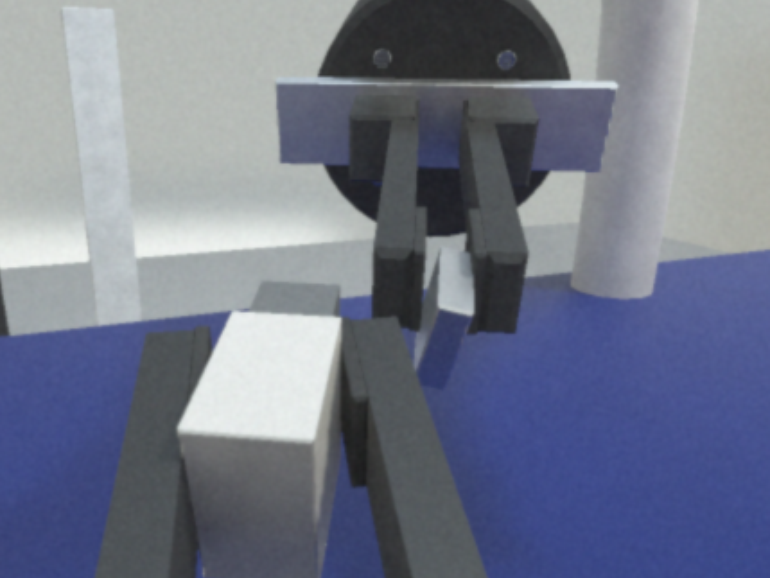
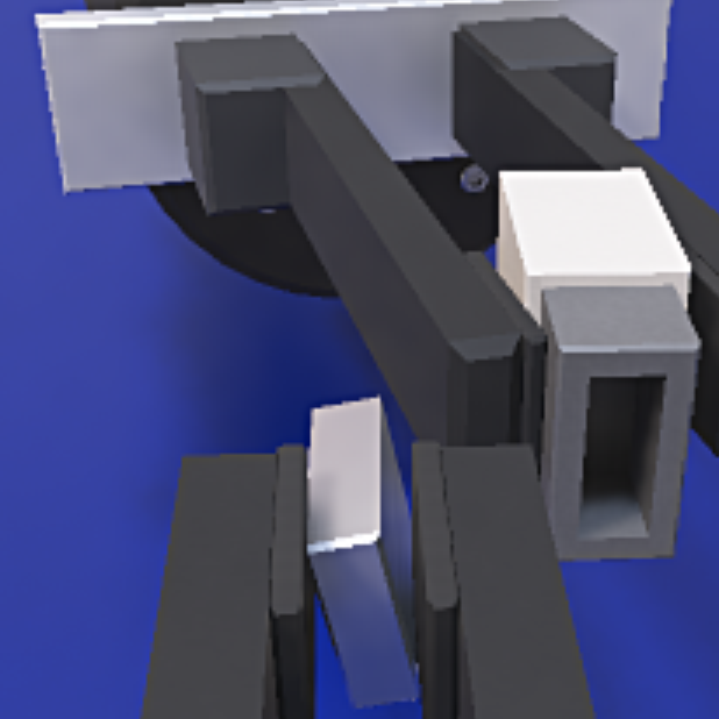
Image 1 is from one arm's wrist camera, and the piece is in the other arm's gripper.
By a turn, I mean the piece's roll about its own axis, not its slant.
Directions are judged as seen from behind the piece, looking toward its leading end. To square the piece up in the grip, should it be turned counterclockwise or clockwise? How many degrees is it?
11° clockwise
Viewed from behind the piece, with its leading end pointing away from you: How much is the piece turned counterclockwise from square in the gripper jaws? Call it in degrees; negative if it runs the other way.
+11
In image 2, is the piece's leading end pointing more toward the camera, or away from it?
Away
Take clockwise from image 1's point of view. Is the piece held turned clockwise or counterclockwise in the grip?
Clockwise
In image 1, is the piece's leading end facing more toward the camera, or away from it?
Toward
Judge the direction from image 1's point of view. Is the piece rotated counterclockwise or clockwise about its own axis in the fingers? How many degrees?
11° clockwise
